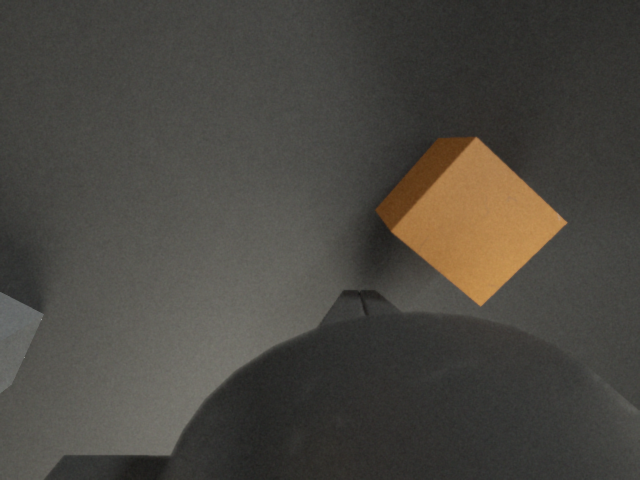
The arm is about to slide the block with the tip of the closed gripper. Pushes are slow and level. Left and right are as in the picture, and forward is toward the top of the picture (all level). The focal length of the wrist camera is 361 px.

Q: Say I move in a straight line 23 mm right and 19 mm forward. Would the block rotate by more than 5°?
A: Yes

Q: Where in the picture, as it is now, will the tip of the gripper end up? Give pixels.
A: (444, 251)

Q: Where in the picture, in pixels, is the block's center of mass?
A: (457, 215)
